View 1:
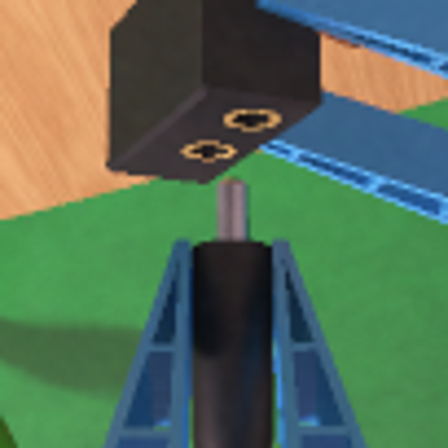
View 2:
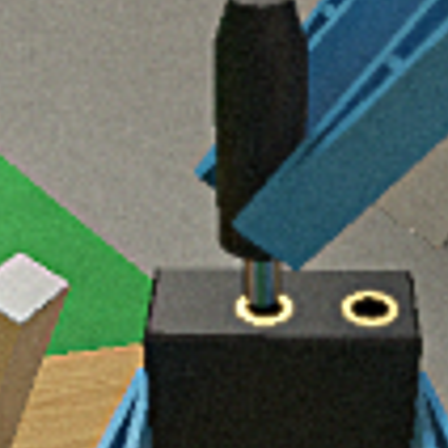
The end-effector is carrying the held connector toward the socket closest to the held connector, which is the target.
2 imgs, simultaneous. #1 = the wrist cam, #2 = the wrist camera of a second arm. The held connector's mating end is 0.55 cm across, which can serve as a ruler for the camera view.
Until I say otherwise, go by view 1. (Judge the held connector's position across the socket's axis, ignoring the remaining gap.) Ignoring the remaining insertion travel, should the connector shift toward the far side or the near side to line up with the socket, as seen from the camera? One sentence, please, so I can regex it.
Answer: It should shift toward the near side.

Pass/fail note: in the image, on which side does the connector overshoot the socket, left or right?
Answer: Right

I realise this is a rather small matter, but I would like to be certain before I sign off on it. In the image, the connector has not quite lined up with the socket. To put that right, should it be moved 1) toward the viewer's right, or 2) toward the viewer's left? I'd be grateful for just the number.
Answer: 2

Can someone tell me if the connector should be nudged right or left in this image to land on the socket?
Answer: It should be nudged left.
